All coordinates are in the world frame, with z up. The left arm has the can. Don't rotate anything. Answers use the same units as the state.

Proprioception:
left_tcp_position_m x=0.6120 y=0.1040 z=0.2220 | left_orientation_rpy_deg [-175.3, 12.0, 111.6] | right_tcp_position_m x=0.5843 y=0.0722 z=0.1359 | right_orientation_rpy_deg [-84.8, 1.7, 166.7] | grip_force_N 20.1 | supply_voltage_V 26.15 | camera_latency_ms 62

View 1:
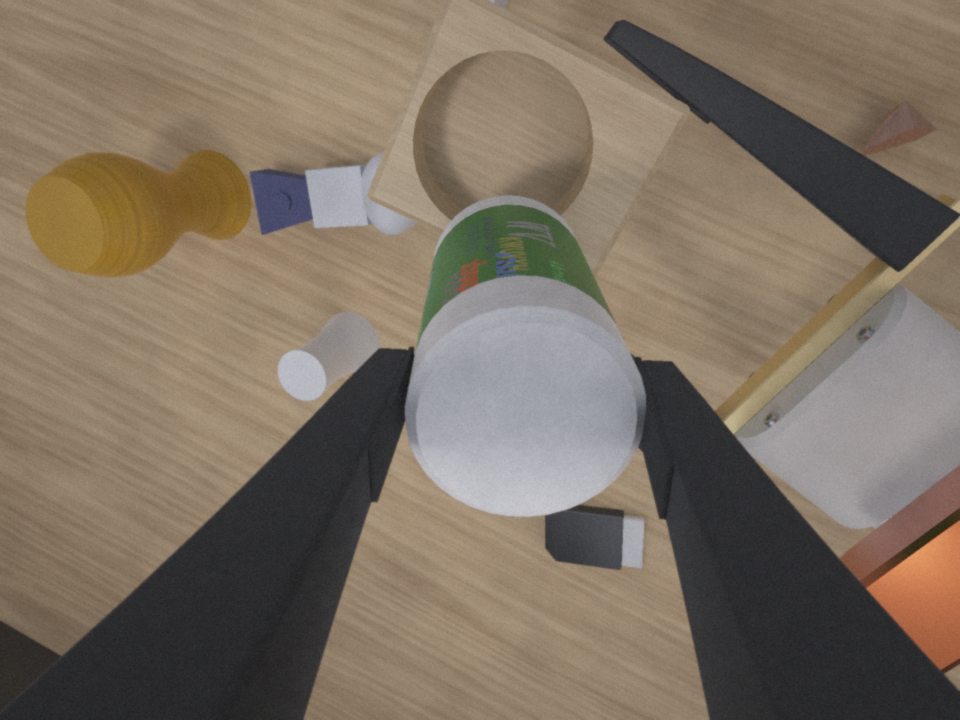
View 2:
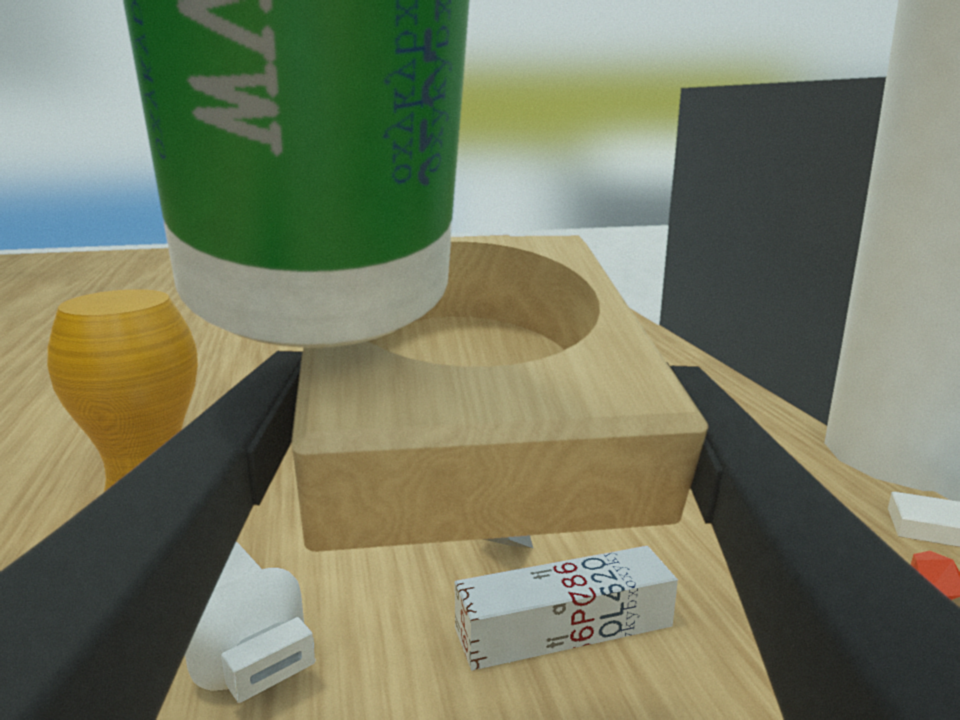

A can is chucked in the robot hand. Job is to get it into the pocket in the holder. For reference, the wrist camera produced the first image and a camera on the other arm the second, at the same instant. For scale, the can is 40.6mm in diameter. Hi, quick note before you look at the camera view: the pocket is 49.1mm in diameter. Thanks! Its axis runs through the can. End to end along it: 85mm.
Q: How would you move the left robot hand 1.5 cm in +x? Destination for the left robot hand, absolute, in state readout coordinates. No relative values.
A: x=0.6270 y=0.1040 z=0.2220
